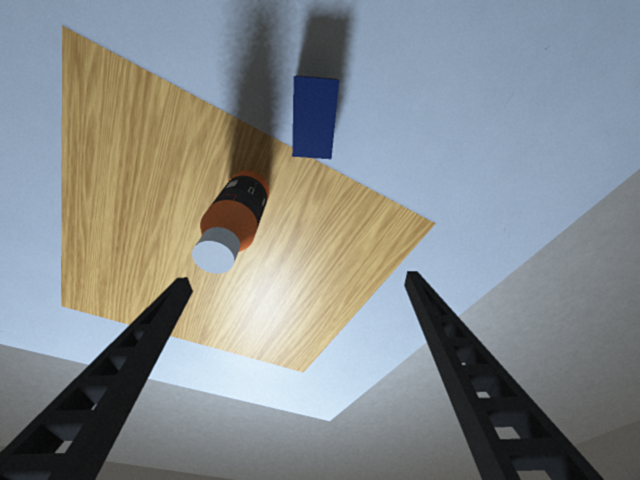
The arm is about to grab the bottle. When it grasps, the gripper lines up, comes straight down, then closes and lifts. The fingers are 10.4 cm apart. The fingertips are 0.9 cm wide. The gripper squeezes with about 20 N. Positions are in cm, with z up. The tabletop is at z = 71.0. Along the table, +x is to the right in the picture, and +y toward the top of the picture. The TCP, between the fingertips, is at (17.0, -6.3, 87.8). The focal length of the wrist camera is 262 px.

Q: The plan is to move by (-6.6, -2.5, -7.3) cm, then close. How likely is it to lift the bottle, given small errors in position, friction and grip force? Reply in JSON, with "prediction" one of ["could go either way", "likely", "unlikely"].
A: {"prediction": "likely"}

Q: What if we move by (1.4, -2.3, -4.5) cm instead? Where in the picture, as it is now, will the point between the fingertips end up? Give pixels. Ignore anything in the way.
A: (323, 261)

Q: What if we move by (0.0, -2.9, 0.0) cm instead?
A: (301, 321)

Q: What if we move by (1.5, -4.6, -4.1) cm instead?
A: (325, 290)

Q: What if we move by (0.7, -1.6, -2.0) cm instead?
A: (313, 277)

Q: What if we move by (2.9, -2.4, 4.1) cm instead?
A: (366, 392)

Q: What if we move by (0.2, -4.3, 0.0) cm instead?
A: (305, 337)

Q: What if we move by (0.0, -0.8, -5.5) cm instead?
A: (302, 235)

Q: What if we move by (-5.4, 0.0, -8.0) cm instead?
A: (229, 208)
